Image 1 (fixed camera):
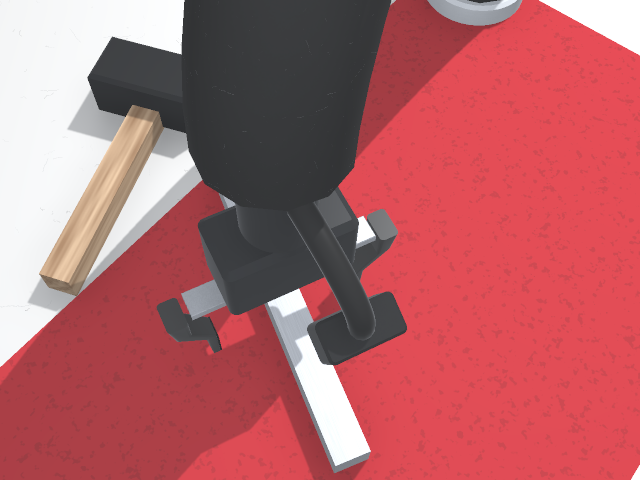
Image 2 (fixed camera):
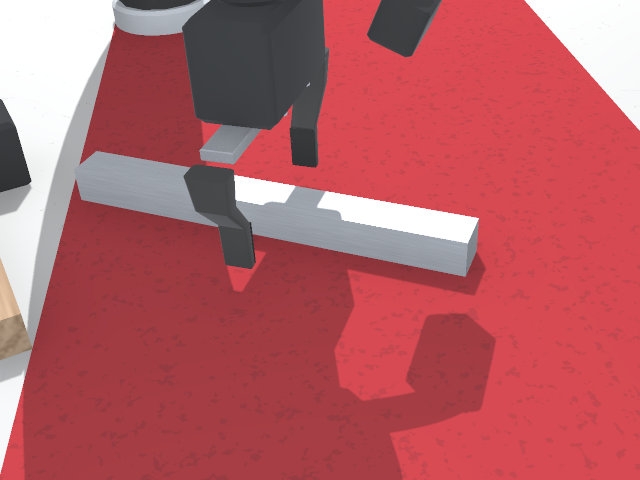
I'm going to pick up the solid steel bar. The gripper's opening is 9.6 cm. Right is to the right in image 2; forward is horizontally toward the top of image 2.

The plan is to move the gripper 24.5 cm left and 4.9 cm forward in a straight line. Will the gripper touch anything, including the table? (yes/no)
yes
